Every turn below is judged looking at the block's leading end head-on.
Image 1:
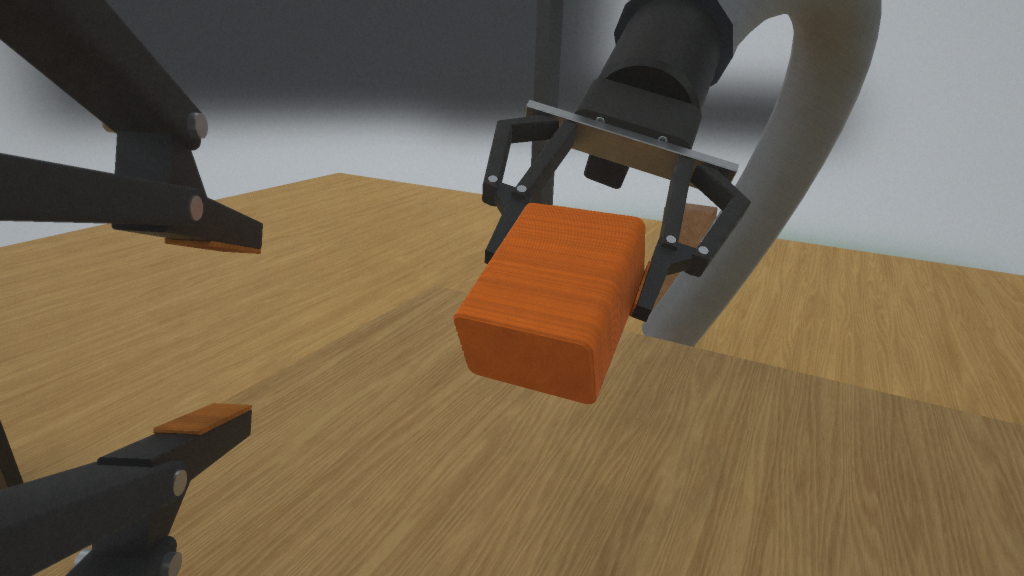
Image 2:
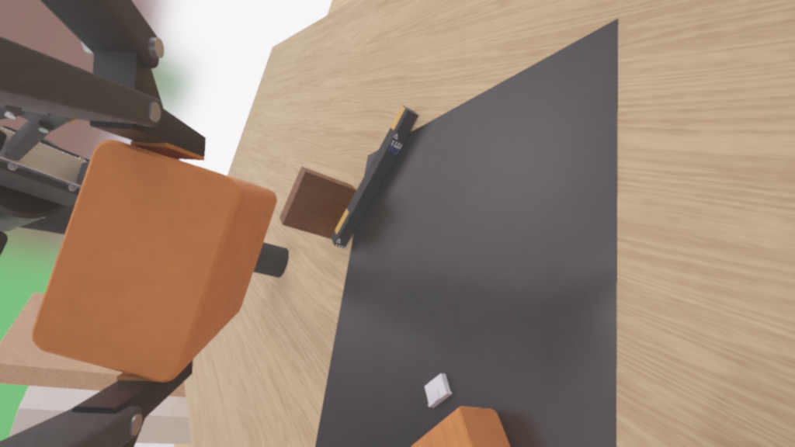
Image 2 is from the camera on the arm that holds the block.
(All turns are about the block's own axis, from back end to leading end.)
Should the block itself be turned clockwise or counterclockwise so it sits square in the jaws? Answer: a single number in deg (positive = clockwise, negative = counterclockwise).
15
